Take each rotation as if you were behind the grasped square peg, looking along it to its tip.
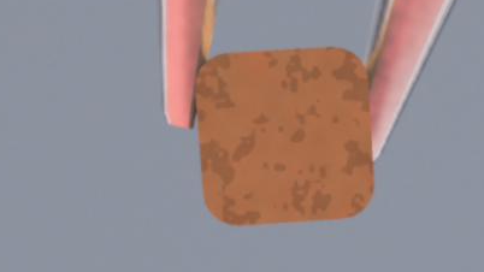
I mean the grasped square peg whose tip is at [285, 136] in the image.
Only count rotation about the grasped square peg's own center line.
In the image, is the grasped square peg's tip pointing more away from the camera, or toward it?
toward
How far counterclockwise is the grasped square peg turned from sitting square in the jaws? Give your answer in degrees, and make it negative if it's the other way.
-16
